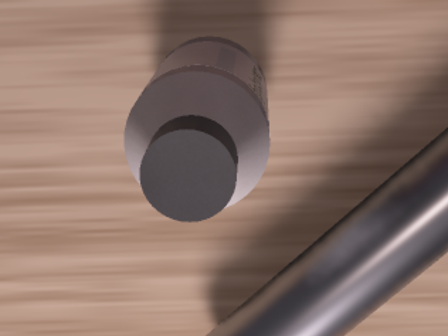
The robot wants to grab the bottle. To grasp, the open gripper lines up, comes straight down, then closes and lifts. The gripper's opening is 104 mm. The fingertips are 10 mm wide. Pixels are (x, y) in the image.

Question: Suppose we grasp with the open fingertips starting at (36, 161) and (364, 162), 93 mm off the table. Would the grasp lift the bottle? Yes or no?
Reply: Yes
